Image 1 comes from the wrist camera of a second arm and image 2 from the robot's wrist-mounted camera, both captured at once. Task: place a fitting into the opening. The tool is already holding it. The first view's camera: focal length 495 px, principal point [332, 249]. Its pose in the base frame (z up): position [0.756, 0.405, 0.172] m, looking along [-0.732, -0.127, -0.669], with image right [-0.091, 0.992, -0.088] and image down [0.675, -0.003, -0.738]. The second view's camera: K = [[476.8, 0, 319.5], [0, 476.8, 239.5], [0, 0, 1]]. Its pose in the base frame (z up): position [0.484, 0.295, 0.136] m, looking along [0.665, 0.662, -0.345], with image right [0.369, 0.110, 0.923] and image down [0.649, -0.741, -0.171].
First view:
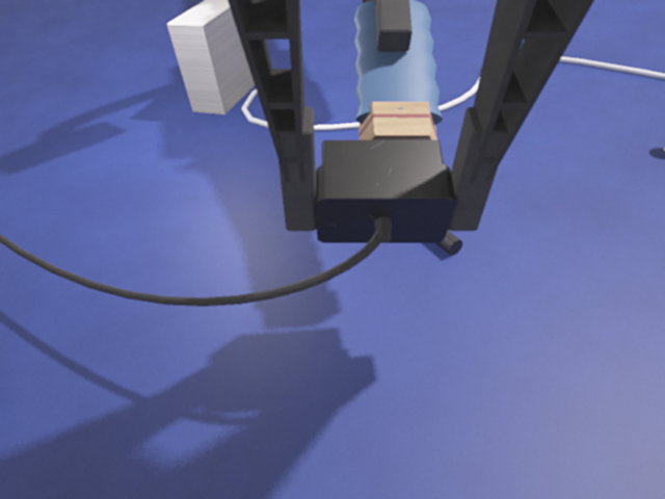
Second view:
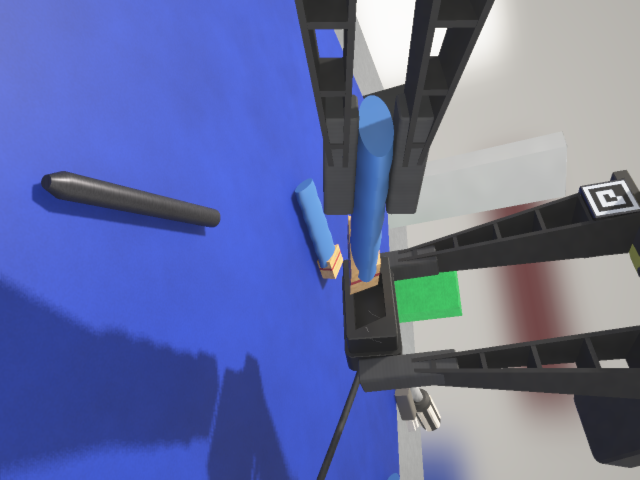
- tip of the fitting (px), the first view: [400, 144]
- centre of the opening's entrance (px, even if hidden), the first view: [378, 160]
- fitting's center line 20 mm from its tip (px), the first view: [397, 97]
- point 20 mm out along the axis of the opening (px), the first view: [375, 116]
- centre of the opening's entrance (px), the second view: [368, 295]
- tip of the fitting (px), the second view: [362, 265]
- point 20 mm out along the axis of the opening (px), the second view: [364, 263]
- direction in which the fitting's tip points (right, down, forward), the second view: [0.01, 0.63, 0.77]
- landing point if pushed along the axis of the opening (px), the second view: [363, 278]
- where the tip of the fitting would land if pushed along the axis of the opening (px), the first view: [402, 163]
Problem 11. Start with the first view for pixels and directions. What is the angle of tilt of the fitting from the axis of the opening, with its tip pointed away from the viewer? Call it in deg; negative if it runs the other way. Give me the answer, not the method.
7
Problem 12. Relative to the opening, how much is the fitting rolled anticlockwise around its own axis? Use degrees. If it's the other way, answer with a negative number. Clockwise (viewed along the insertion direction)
0
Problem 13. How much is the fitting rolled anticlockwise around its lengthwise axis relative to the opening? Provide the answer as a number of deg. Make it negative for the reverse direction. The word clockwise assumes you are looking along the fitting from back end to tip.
0
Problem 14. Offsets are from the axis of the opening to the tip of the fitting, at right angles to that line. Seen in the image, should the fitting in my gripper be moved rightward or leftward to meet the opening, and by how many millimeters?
Leftward, 7 mm
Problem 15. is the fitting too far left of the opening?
no
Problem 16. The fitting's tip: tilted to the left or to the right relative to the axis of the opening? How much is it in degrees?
2 degrees left
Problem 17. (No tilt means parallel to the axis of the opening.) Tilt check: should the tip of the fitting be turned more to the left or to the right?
right
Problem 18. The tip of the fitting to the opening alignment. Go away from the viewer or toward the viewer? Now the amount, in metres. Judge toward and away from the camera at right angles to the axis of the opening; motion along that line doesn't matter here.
0.003 m toward
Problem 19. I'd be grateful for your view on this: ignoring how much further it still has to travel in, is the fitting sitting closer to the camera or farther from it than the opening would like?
farther
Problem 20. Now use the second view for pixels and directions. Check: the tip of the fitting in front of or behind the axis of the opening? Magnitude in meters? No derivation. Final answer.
0.008 m behind
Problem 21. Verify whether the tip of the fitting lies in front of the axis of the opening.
no
